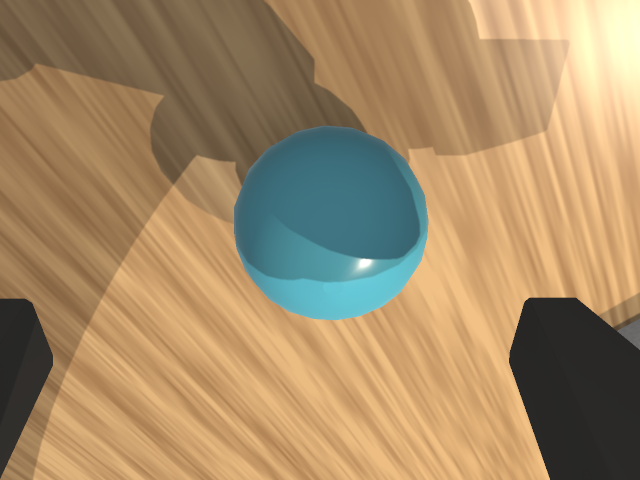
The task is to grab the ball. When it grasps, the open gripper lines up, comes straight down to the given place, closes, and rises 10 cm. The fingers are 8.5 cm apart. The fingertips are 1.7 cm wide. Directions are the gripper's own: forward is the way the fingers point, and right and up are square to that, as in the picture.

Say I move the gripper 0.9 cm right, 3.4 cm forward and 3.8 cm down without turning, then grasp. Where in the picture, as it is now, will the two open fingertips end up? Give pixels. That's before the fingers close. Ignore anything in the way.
(164, 340) and (483, 339)

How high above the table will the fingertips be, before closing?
3.0 cm

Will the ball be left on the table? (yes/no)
yes

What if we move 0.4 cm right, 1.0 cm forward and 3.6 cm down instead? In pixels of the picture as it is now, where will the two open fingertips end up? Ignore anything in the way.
(120, 409) and (489, 407)

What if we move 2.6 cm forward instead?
(88, 243) and (482, 242)

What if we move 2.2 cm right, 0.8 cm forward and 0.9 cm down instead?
(180, 333) and (602, 331)

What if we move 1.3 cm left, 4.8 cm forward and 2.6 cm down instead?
(89, 270) and (400, 269)

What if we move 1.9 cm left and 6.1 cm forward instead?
(58, 164) and (380, 164)
